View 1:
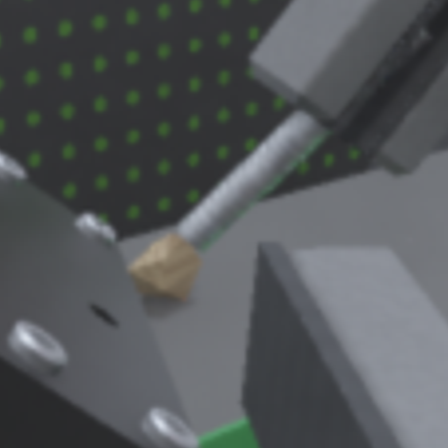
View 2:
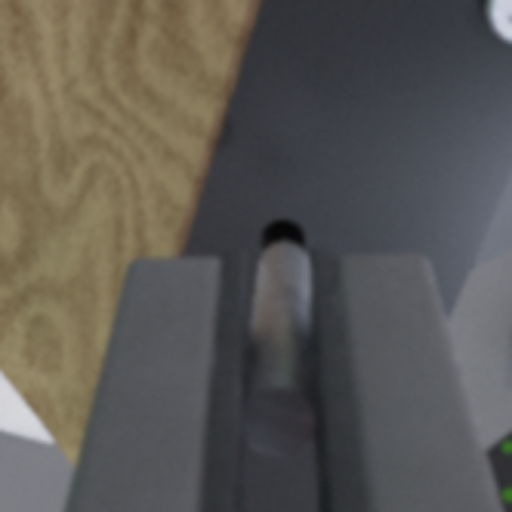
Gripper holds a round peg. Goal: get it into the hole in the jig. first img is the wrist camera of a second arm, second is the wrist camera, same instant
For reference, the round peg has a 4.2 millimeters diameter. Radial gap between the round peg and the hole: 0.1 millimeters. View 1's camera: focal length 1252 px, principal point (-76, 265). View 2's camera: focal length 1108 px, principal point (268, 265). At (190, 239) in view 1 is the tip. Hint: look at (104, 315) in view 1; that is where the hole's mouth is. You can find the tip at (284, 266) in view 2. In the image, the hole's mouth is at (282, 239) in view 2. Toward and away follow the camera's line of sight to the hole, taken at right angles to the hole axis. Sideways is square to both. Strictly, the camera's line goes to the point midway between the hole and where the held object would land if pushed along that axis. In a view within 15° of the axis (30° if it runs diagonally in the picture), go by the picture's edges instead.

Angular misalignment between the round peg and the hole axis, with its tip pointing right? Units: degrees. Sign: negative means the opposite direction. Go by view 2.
+1
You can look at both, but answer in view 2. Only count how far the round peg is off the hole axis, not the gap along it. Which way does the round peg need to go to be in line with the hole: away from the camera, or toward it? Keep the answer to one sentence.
It needs to go away from the camera.
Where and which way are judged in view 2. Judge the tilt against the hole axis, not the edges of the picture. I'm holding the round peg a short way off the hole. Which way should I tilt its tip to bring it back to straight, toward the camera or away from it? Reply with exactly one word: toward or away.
toward
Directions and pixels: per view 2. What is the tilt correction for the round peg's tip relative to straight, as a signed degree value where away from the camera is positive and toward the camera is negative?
-10°
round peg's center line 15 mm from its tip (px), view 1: (286, 147)
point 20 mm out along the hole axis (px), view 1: (208, 186)
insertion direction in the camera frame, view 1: [-0.57, 0.77, 0.29]
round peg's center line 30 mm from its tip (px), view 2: (278, 398)
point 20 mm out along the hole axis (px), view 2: (285, 336)
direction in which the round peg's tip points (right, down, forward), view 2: [0.03, -0.25, 0.97]
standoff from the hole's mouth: 14.3 mm
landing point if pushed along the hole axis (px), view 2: (282, 205)
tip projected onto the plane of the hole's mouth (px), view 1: (115, 331)
